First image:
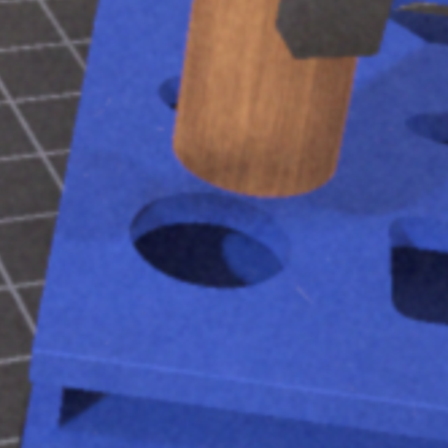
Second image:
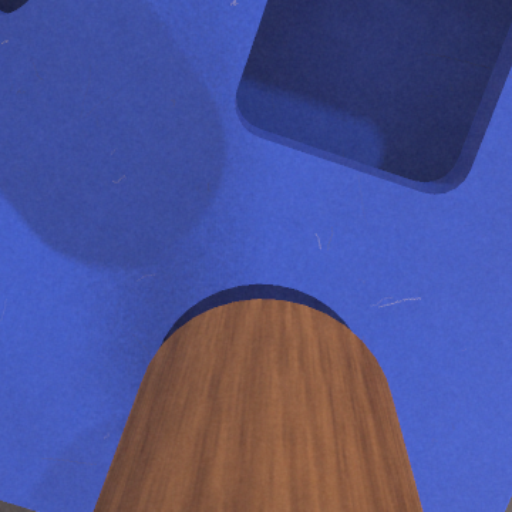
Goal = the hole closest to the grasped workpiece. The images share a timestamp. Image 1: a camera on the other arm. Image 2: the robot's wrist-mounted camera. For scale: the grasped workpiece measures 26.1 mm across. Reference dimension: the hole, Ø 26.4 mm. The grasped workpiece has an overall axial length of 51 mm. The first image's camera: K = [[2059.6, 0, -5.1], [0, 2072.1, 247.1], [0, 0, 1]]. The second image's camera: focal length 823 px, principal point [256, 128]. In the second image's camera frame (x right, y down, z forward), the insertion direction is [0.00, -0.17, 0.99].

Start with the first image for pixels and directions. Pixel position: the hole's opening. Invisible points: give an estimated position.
[210, 239]

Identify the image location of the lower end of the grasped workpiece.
[254, 151]

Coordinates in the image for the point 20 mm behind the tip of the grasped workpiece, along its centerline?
[273, 39]

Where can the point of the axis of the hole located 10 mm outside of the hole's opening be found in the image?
[218, 188]

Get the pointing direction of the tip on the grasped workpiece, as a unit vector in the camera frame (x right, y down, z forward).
[-0.07, 0.82, 0.56]

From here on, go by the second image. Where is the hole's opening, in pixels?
[260, 387]

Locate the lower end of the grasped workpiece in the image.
[264, 422]

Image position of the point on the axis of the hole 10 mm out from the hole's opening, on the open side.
[260, 431]

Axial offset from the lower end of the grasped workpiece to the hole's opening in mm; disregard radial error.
16.9 mm

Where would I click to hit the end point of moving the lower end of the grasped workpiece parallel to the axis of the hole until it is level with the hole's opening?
[263, 349]

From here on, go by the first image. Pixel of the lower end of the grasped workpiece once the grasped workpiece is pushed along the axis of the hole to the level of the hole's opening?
[239, 238]

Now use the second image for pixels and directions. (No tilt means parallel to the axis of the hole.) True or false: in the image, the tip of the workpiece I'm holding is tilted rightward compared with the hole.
True

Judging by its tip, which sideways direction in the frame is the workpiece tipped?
Right

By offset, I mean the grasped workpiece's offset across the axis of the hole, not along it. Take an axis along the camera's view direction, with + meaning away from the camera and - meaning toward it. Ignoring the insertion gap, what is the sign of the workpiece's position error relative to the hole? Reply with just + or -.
-

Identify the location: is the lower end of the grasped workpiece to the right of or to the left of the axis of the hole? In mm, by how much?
right, 0.4 mm
